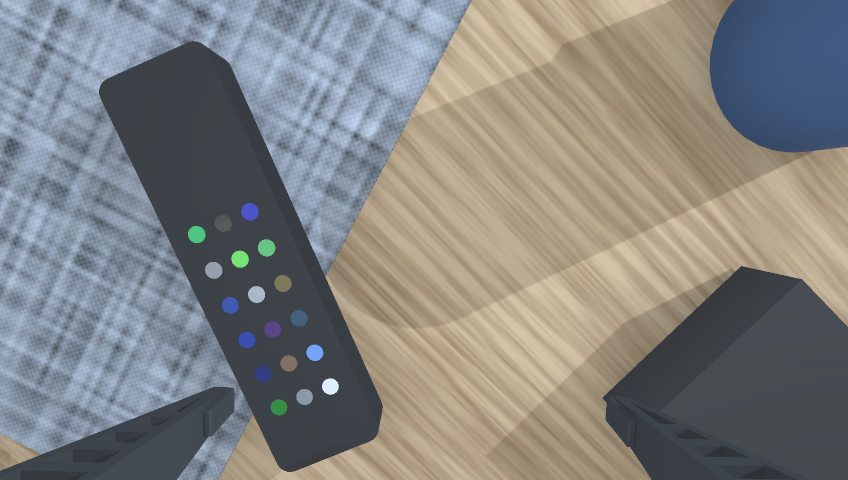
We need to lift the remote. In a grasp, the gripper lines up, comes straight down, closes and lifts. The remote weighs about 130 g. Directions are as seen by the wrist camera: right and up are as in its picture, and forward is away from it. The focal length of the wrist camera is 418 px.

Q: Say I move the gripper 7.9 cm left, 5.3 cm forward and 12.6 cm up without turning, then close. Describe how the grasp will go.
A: A finger catches its edge, and pushes it aside.

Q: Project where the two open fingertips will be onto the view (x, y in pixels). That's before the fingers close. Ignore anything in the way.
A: [104, 53] and [364, 59]

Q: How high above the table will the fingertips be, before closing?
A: 0.5 cm

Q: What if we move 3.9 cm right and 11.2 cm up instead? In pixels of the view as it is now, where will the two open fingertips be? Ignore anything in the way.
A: [366, 20] and [736, 29]

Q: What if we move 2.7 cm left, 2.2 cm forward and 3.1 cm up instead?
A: [187, 287] and [501, 295]

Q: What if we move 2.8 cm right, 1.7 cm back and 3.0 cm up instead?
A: [316, 306] and [744, 316]

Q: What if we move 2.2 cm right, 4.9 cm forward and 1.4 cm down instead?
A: [341, 387] and [607, 394]

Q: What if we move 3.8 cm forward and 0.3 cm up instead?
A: [278, 353] and [563, 360]

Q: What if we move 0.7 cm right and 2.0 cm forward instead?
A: [280, 377] and [600, 385]
